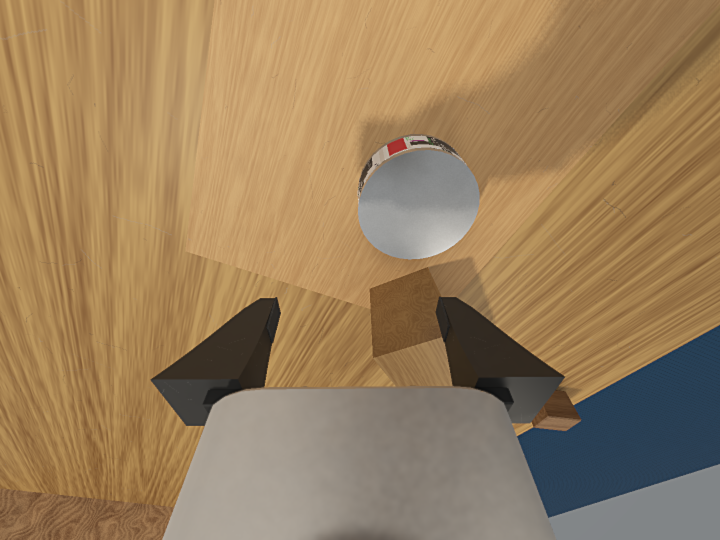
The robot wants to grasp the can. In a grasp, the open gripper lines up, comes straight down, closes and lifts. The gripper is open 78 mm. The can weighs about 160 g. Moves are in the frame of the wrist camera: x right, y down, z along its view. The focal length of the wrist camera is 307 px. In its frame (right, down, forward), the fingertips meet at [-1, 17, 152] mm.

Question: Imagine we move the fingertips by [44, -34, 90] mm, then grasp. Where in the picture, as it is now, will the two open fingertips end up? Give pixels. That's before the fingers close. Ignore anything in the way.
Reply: [364, 248] and [463, 248]

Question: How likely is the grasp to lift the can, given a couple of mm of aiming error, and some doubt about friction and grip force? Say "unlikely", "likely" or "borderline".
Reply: unlikely

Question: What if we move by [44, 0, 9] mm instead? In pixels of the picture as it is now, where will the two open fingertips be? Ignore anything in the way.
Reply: [368, 303] and [516, 302]

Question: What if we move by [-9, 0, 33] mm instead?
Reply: [278, 298] and [407, 298]
